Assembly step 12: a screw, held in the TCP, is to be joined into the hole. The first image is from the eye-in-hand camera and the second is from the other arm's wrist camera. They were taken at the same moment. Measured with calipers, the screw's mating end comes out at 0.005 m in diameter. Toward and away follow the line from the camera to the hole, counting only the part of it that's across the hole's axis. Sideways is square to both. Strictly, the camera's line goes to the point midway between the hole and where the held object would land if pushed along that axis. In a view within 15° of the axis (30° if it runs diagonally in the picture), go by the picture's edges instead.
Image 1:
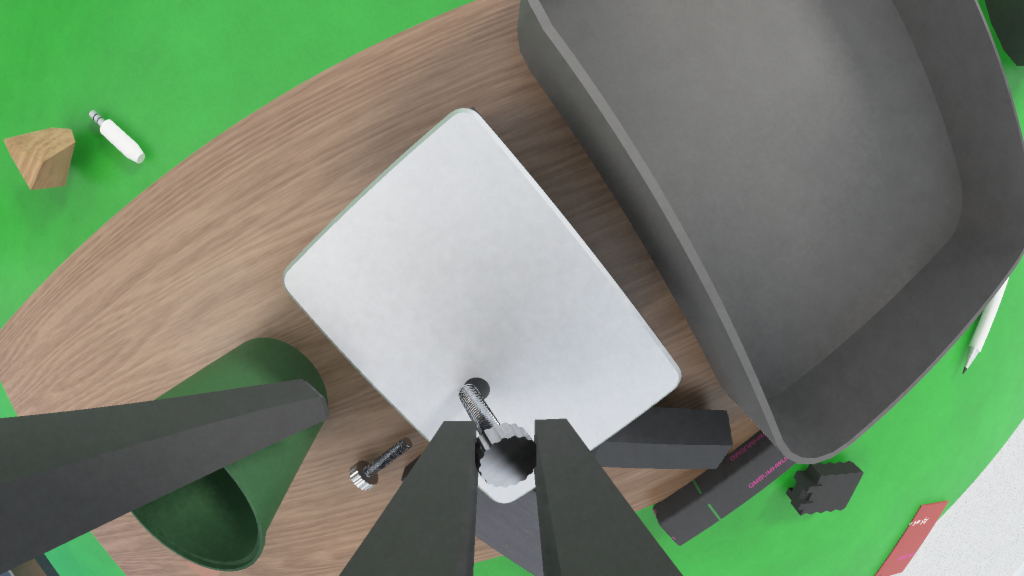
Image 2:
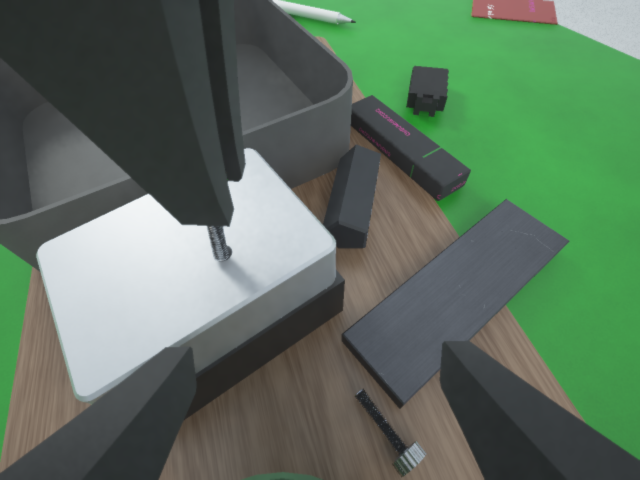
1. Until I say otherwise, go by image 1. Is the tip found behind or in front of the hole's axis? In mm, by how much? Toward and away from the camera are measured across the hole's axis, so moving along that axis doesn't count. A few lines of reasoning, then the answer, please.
Image 1: tip at [467, 392], hole at [476, 389]
Image 2: tip at [221, 256], hole at [222, 253]
Let g be the gap along the axis, d the offset away from image 1's camera, and s the offset to the right in image 1
s ≈ -2.0 mm
In image 1 it looks 1.0 mm out along the axis: 0.45 g + 0.89 d + 0.02 s = 1.0
In image 2 it looks -0.9 mm out along the axis: 0.59 g - 0.54 d + 0.6 s = -0.9
Solving: g = 1.1 mm, d = 0.6 mm
Answer: behind, 0.6 mm
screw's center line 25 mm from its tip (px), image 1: [501, 448]
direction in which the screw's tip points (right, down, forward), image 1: [-0.33, -0.24, 0.91]
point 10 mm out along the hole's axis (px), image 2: [214, 236]
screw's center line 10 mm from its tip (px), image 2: [216, 232]
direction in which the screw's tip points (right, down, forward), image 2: [-0.01, 0.80, 0.60]
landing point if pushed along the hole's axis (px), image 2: [222, 258]
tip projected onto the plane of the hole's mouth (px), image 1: [467, 390]

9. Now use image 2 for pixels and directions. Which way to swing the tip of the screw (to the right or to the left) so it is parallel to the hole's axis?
right

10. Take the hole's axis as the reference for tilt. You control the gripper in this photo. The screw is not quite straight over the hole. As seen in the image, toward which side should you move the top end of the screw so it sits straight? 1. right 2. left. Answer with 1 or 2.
2
